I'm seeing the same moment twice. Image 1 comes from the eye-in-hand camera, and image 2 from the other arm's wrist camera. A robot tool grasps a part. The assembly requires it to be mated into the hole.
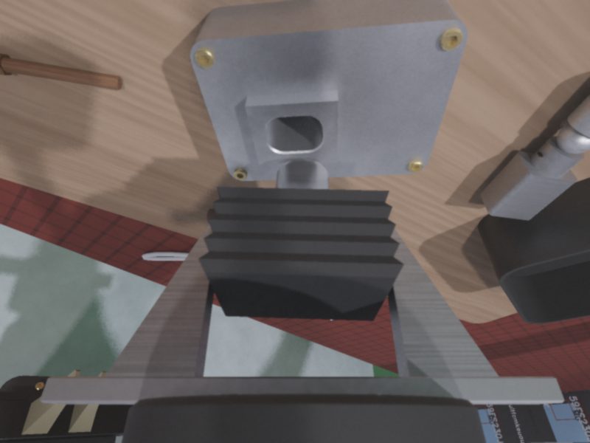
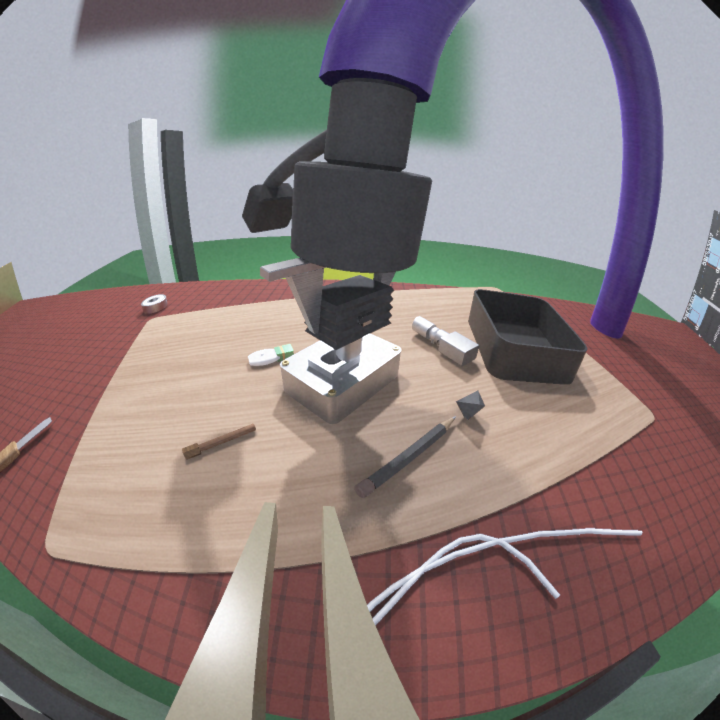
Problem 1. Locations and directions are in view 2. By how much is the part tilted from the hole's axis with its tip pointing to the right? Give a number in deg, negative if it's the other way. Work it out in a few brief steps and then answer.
Tip at (348, 355)
50 mm back along its center line: (349, 297)
If it were straight, that would be at (349, 297)
The difference has a component of 0.2 px to the left
At about 1.41 px/mm, that's 0.2 / 1.41 = 0.1 mm
Its back end leans asin(0.1 / 50) = 0° that way
So: 0
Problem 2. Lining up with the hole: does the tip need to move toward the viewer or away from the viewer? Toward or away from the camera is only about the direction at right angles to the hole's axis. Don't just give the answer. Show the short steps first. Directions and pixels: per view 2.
View 2: tip at (348, 355), hole at (334, 356)
View 1: tip at (302, 172), hole at (294, 135)
Let g be the gap along the axis, d the offset away from view 2's camera, and s the offset to the right in view 2
s ≈ 11.8 mm
In view 2 it looks 0.4 mm out along the axis: 0.83 g + 0.56 d - 0.02 s = 0.4
In view 1 it looks 14.5 mm out along the axis: 0.61 g - 0.61 d + 0.5 s = 14.5
Solving: g = 6.1 mm, d = -8.0 mm
So: away
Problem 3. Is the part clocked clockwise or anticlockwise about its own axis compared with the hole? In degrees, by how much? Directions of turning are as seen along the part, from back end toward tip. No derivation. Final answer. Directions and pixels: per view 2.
5 deg clockwise
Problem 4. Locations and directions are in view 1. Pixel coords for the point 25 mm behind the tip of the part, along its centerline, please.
(301, 219)
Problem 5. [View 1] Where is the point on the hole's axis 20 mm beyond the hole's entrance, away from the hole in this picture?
(292, 171)
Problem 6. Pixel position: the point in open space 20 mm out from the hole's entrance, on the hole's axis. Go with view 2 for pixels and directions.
(333, 335)
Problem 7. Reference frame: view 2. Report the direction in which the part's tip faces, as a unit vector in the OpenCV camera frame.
[-0.02, 0.83, 0.56]
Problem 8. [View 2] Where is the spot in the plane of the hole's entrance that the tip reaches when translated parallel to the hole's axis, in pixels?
(348, 362)
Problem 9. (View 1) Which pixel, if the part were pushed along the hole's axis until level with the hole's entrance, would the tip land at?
(302, 162)
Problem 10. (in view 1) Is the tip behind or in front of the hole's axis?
behind
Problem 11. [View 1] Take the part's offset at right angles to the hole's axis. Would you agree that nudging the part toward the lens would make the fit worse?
No
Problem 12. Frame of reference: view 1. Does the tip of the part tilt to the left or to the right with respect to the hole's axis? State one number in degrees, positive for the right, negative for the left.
0
